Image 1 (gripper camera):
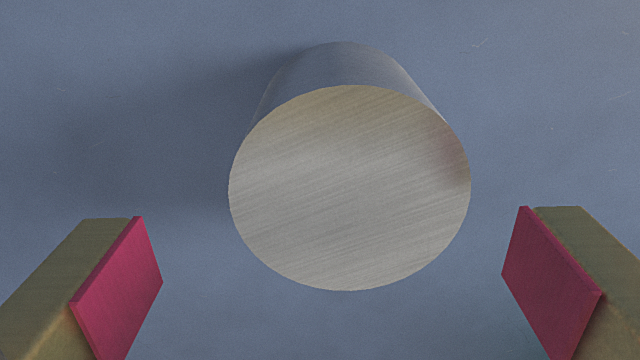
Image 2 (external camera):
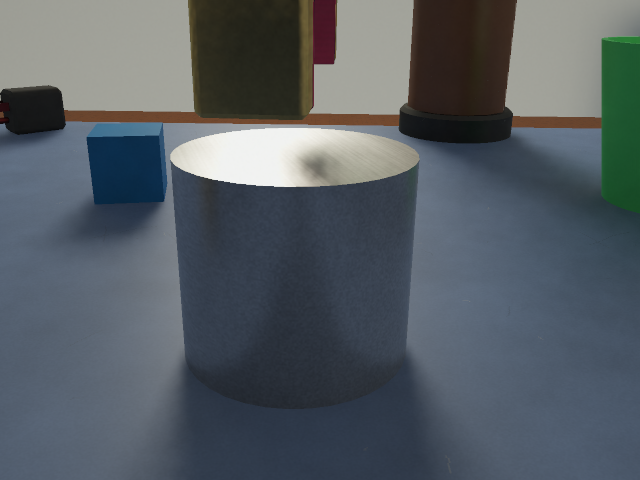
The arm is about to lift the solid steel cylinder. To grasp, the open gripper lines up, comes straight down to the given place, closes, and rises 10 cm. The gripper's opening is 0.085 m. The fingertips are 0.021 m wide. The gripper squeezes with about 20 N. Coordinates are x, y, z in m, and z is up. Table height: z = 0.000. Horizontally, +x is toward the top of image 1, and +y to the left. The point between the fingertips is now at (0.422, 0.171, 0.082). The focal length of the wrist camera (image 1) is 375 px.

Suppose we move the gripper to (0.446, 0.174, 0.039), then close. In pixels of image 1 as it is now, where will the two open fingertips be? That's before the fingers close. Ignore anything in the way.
(183, 98) and (458, 89)

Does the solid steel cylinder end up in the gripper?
No.
